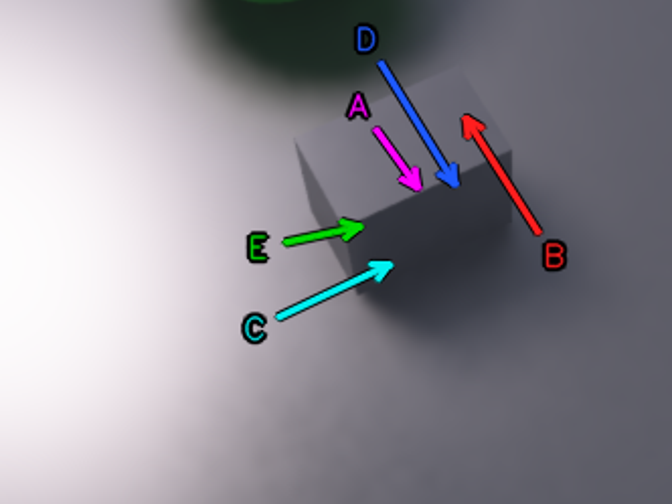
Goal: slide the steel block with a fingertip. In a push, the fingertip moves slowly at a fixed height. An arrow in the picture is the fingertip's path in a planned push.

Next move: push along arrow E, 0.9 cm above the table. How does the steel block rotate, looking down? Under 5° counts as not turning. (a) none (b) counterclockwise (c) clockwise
a
